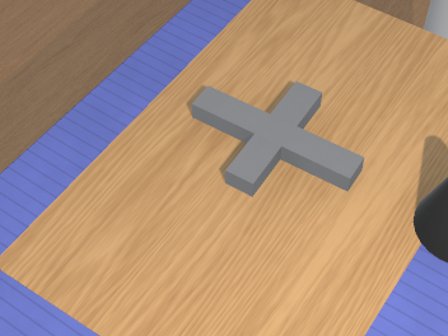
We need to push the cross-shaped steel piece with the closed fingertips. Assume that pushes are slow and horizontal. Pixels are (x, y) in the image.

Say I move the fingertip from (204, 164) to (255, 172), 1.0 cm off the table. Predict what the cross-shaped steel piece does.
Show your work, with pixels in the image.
In the image, it goes mostly right.
The center of mass is at (275, 136).
The push's line passes below the center of mass.
Pushing right, below the center of mass, turns it counterclockwise.
Answer: It slides, and turns counterclockwise by about 25° (seen from above).
